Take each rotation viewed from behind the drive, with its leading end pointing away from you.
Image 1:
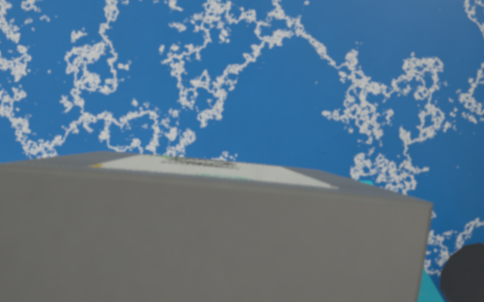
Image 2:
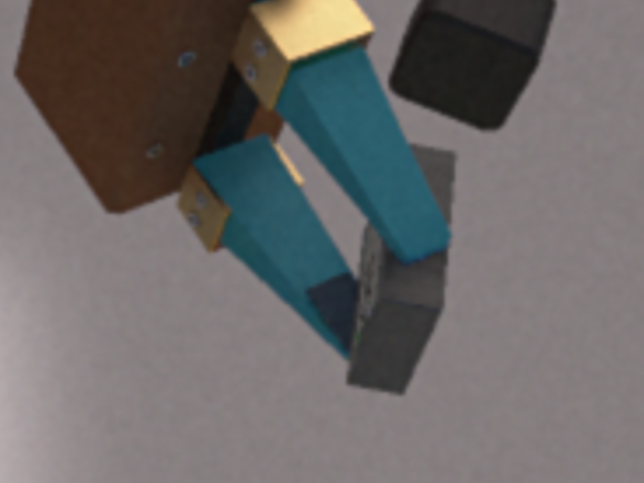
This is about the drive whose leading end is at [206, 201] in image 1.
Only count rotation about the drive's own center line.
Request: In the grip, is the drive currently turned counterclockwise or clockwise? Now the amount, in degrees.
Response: 5 degrees clockwise
